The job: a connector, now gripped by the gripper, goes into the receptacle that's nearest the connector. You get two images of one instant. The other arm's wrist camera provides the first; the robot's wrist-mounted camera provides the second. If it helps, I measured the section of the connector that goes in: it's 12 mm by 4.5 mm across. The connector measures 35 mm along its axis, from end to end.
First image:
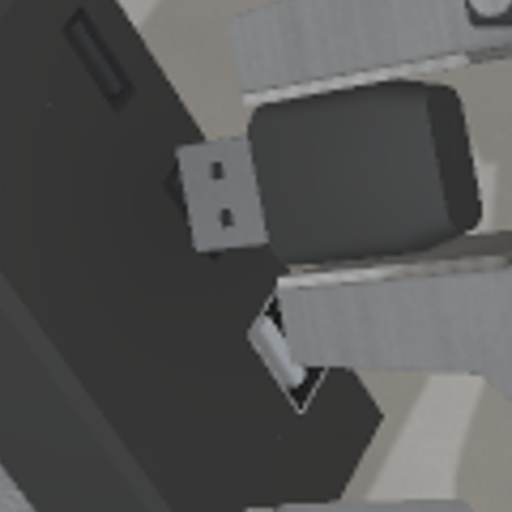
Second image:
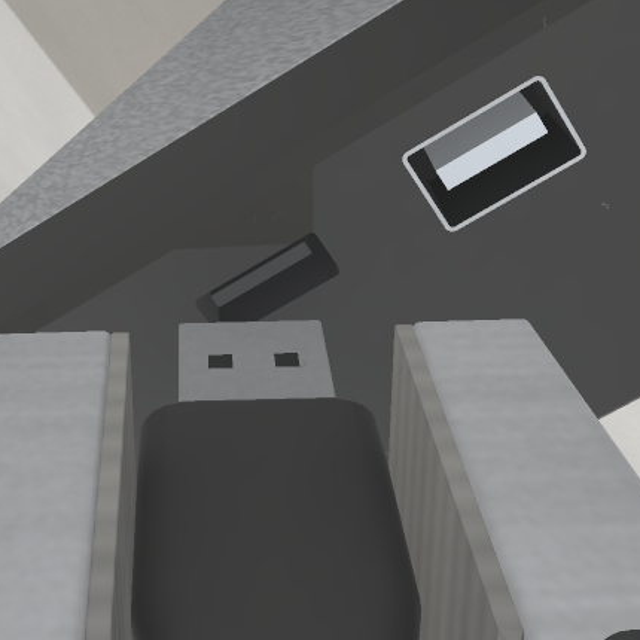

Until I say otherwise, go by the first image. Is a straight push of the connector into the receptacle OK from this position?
Not yet. Swing the connector's back end 2.7° away from the camera, pivoting on its tip. Roll it 32.1° counterclockwise, as seen from its back end. Shift the connector 2 mm down in the image and 4 mm away from the camera. Then slide it straight in.
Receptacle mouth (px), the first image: [197, 210]
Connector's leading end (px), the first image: [197, 197]
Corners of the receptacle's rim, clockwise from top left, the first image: [180, 157], [232, 236], [214, 264], [161, 184]
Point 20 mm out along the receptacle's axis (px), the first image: [337, 191]
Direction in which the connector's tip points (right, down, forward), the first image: [-0.65, 0.14, 0.75]
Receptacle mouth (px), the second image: [267, 287]
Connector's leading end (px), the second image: [249, 342]
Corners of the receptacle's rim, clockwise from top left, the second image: [192, 301], [313, 230], [342, 272], [222, 341]
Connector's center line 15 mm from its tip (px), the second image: [261, 462]
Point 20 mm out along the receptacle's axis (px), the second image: [289, 429]
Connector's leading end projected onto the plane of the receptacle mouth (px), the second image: [247, 321]
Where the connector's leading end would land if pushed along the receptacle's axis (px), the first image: [176, 200]
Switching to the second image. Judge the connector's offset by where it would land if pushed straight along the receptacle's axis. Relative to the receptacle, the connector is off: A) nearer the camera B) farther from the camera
B
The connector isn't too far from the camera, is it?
Yes, it is.
